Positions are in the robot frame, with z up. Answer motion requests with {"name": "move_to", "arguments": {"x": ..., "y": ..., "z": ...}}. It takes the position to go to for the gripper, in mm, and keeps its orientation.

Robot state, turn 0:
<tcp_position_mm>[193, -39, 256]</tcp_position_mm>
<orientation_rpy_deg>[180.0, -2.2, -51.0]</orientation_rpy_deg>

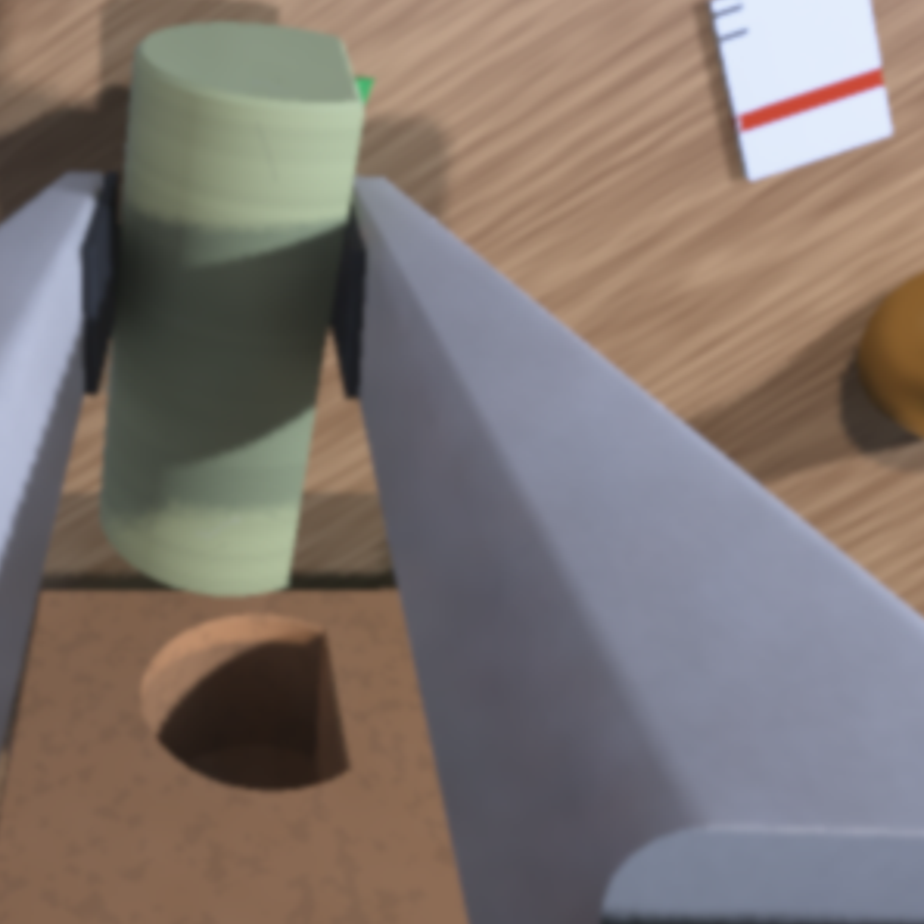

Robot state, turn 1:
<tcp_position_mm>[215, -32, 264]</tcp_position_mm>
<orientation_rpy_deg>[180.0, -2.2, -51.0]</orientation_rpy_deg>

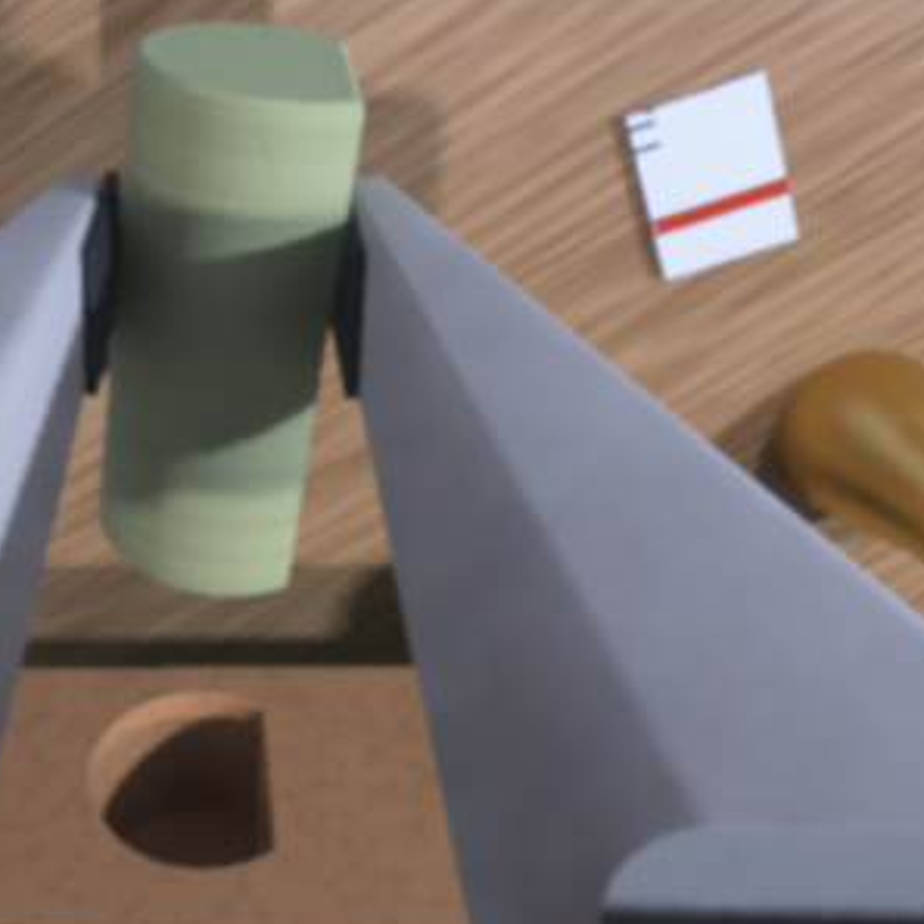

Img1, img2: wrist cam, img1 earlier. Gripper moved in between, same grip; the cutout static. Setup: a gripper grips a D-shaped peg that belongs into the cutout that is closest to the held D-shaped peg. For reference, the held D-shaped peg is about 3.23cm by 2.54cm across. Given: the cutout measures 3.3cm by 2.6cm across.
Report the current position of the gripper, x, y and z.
[215, -32, 264]

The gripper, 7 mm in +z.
{"name": "move_to", "arguments": {"x": 215, "y": -32, "z": 271}}

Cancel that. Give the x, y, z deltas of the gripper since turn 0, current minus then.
[22, 7, 8]
